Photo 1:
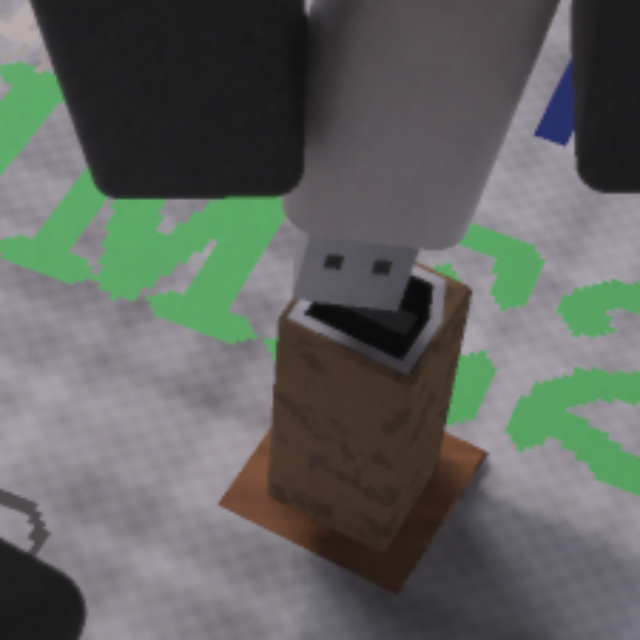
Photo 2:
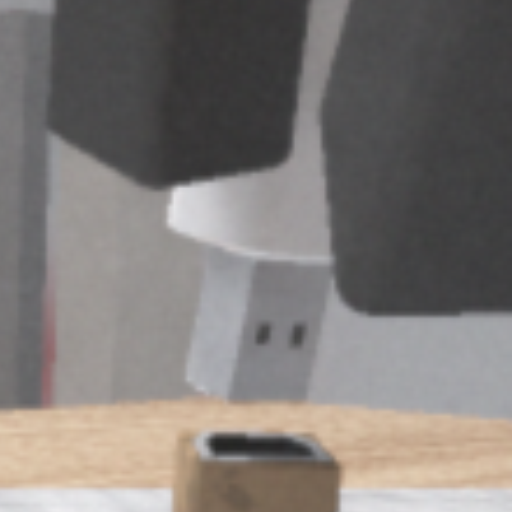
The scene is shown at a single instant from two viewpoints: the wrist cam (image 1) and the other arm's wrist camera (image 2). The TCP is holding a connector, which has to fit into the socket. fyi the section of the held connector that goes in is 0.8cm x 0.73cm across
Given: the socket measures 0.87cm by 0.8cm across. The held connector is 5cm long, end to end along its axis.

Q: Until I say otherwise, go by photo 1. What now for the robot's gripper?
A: Swing the connector's rear end 7° to the left and 3° further from the camera, pivoting on its tip. Twist it 28° clockwise, as seen from its rear end. Move the connector 2.8 mm to the right and 0.8 mm further from the camera. Then slide it straight in.
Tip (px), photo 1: (344, 266)
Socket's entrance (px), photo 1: (376, 302)
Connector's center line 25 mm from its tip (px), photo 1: (412, 53)
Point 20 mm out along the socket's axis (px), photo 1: (399, 129)
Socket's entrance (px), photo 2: (257, 446)
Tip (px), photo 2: (238, 391)
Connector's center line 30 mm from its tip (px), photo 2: (314, 17)
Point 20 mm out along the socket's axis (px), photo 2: (274, 204)
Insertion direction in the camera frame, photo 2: [-0.02, 0.96, 0.27]
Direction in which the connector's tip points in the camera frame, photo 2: [-0.15, 0.95, 0.28]
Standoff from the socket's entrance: 5.0 mm
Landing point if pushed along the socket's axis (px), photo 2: (234, 451)
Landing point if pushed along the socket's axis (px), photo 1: (340, 306)

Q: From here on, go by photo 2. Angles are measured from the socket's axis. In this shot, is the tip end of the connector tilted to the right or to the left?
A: It's tilted to the left.

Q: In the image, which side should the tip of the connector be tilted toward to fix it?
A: Right

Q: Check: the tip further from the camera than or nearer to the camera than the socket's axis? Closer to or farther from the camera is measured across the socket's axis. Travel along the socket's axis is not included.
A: Nearer

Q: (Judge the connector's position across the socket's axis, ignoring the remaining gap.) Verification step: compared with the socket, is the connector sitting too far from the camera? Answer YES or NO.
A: NO
